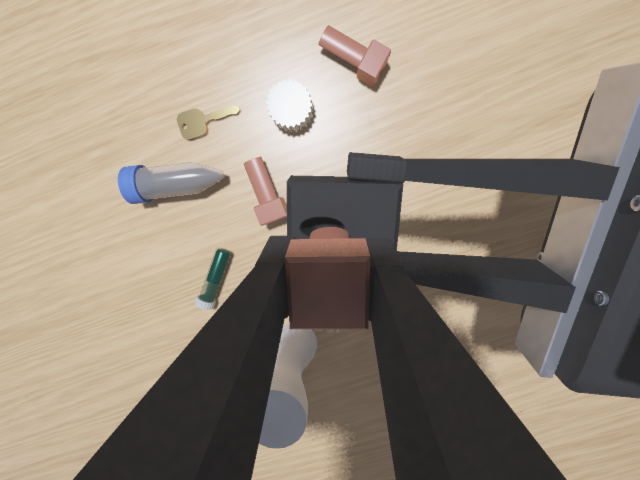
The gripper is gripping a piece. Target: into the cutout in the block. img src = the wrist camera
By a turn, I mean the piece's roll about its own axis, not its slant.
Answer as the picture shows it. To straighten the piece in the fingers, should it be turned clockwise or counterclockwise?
Clockwise
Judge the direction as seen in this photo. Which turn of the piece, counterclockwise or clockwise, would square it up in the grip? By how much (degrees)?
2° clockwise
